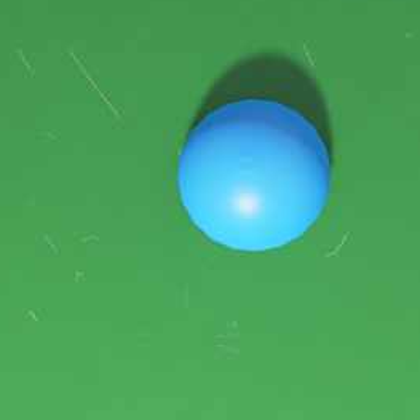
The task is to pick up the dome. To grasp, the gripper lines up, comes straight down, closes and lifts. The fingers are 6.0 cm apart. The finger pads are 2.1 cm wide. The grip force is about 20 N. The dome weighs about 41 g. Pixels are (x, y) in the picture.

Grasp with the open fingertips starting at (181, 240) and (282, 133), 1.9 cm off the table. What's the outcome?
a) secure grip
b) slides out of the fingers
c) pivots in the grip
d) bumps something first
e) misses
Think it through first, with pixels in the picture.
Way in: a finger hits the dome at (287, 135).
Answer: d
